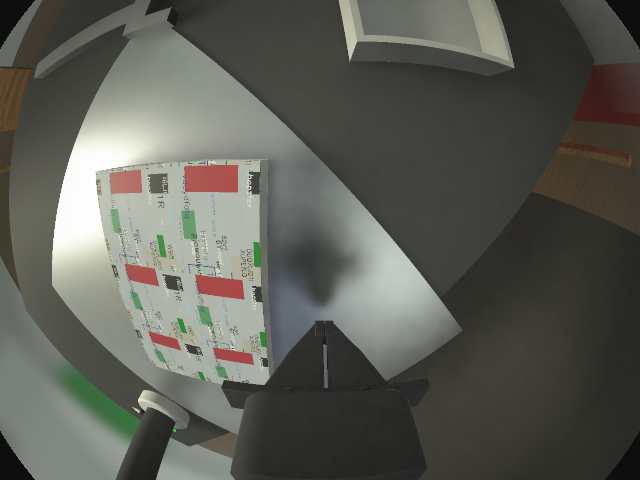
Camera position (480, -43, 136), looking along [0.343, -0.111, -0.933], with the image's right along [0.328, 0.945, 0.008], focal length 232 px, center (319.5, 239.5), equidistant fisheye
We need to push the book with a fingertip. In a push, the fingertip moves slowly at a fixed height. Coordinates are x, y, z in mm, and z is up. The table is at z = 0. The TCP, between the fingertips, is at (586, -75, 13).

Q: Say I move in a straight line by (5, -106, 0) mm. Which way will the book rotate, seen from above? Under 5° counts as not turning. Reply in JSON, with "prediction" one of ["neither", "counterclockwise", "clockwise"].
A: {"prediction": "clockwise"}
